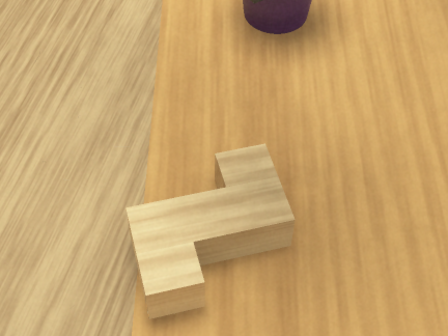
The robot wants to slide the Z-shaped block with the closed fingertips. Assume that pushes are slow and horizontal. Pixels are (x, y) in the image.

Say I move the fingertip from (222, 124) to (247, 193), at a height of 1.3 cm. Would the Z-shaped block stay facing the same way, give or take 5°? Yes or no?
No
